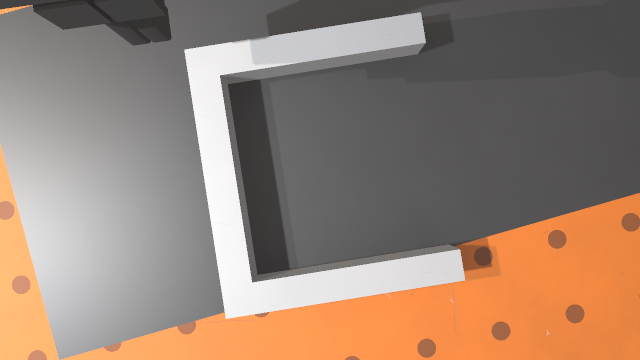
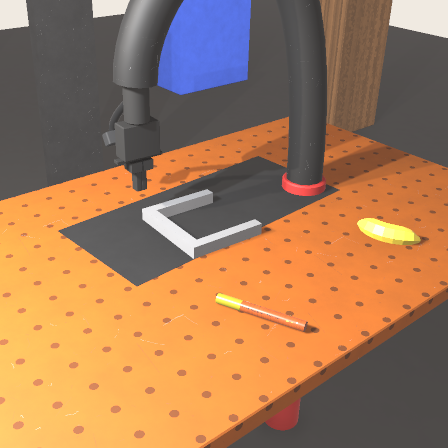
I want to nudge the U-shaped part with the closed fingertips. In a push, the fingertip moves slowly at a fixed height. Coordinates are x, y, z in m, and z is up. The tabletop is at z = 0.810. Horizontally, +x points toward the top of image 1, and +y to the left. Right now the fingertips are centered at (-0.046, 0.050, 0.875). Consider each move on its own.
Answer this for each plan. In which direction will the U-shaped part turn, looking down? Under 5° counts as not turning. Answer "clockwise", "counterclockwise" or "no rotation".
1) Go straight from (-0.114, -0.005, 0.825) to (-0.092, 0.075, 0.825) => no rotation
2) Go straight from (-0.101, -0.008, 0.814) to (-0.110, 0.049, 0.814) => counterclockwise
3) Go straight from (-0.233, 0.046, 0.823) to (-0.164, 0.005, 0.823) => counterclockwise
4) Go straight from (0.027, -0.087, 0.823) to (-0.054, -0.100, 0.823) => clockwise
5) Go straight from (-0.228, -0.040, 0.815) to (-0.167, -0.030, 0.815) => no rotation
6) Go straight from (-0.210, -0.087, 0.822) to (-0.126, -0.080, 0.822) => counterclockwise
